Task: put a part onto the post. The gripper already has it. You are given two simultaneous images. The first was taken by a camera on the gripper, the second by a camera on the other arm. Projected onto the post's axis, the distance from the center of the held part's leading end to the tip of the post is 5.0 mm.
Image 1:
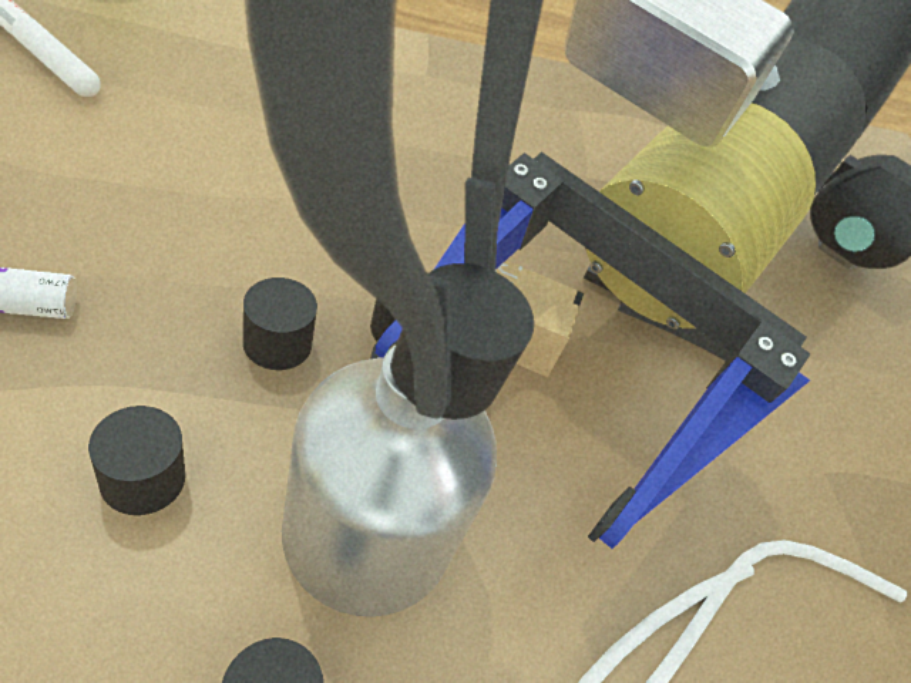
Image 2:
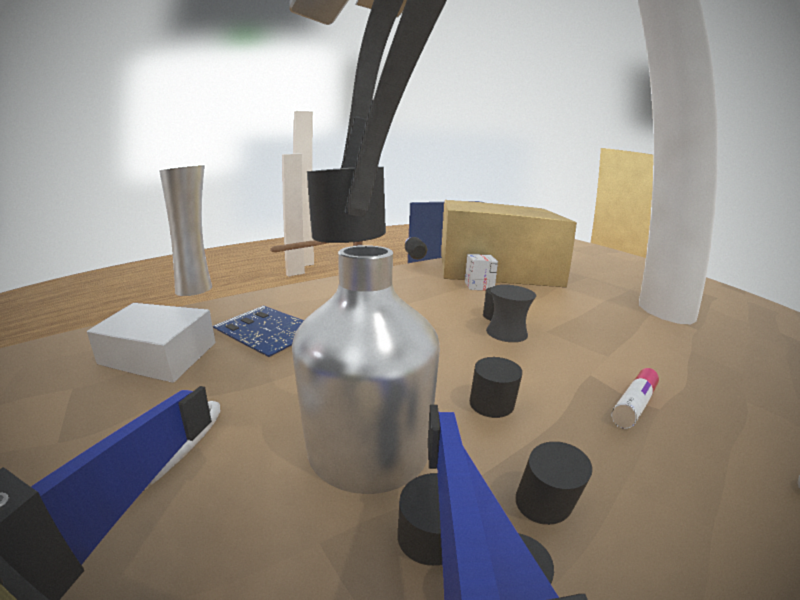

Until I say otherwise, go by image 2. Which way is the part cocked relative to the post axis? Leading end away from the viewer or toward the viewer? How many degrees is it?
Away, 1 deg
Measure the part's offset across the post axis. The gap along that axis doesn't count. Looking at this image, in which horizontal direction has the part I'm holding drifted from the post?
To the left.
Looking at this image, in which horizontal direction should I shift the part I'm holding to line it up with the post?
To the right.
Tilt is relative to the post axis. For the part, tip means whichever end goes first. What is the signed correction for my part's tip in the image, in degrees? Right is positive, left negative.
-3°
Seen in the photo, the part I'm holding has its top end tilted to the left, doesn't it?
Yes
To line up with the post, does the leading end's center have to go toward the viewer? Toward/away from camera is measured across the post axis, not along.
Yes
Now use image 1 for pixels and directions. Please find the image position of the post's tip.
(422, 369)
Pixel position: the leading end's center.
(445, 371)
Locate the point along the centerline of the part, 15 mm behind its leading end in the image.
(466, 328)
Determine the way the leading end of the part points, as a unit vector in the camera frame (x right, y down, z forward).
[-0.29, 0.59, 0.76]
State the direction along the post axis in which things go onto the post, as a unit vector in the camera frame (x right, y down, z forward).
[-0.23, 0.61, 0.76]
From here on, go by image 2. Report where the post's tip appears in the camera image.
(365, 251)
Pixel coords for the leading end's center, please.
(348, 234)
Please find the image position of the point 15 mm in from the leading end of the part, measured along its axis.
(346, 187)
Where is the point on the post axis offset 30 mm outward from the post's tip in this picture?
(367, 155)
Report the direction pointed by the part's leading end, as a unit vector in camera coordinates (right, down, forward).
[0.02, 0.93, 0.38]
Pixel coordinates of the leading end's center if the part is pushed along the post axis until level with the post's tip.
(348, 250)
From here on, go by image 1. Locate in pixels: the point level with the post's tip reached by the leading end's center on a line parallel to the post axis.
(440, 385)
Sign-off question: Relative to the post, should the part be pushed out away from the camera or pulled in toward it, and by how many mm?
Out away from the camera, 2.6 mm
